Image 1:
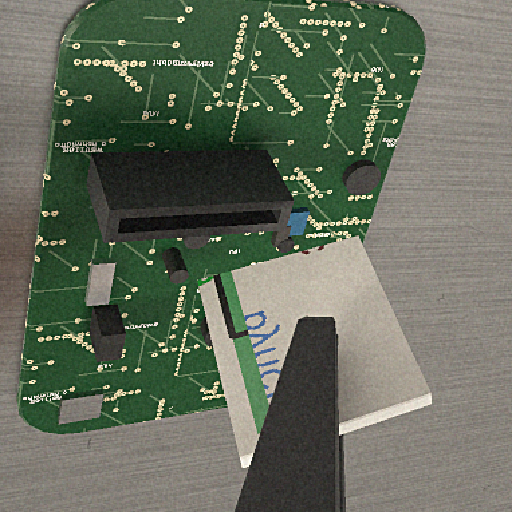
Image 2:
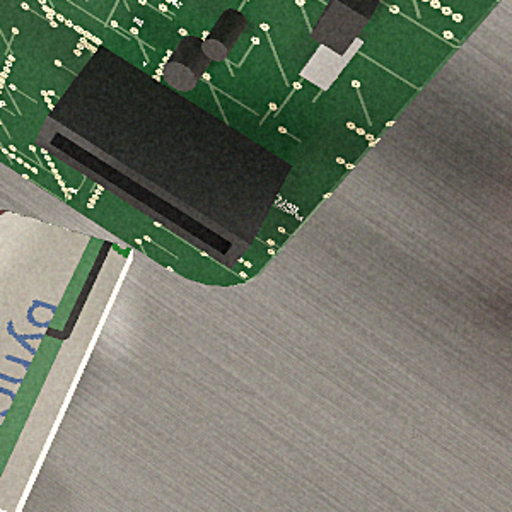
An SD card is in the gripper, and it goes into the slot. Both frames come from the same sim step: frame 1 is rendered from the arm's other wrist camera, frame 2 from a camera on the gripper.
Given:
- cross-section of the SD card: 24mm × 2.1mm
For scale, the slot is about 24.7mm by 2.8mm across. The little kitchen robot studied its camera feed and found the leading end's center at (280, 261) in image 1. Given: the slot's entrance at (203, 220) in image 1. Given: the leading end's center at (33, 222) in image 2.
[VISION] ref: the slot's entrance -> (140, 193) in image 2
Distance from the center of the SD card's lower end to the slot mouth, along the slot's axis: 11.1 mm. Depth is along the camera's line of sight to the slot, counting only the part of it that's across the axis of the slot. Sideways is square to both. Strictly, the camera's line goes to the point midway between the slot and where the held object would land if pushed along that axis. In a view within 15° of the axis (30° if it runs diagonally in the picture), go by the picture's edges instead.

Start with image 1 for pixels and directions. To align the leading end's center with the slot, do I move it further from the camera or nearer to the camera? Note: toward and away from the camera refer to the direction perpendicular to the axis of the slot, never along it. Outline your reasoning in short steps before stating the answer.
Image 1: leading end at (280, 261), slot at (203, 220)
Image 2: leading end at (33, 222), slot at (140, 193)
Let g be the gap along the axis, d the offset away from image 1's camera, and s the offset to the right in image 1
s ≈ 7.7 mm
In image 1 it looks 9.9 mm out along the axis: 0.69 g + 0.72 d - 0.03 s = 9.9
In image 2 it looks 9.3 mm out along the axis: 0.8 g - 0.52 d + 0.28 s = 9.3
Solving: g = 11.1 mm, d = 3.4 mm
So: nearer

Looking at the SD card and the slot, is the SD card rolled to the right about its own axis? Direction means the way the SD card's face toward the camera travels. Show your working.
Across its leading end, its midline runs from (198, 284) to (358, 239)
Matched to the slot, that would run from (198, 262) to (356, 260)
So it's rolled about 20° to the left
So: no

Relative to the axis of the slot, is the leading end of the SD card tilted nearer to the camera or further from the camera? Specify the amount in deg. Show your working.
Leading end at (280, 261)
30 mm back along its center line: (335, 418)
If it were straight, that would be at (357, 420)
The difference has a component of 11.2 px nearer to the camera
At about 4.41 px/mm, that's 11.2 / 4.41 = 2.5 mm
Its tail end leans asin(2.5 / 30) = 5° that way, so its leading end points further from the camera
So: 5 degrees further

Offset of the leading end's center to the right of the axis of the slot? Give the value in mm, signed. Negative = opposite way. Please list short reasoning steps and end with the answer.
Leading end at (280, 261), slot at (203, 220)
Gap along the axis ≈ 11.1 mm
Pushed straight in, it lands at (257, 214)
Its miss has a component of 52.0 px to the right
Scale that way ≈ 6.74 px/mm
Offset = 52.0 / 6.74 = 7.7 mm
So: 7.7

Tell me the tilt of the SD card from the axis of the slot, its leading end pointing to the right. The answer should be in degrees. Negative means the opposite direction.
5

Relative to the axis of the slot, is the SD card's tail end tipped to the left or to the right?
left
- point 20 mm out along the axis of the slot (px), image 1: (242, 313)
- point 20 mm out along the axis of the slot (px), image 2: (60, 320)
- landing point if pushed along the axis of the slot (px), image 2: (78, 157)

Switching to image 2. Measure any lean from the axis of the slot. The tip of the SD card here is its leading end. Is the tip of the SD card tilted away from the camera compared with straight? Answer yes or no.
no

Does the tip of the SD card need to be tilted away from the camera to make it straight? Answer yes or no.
yes
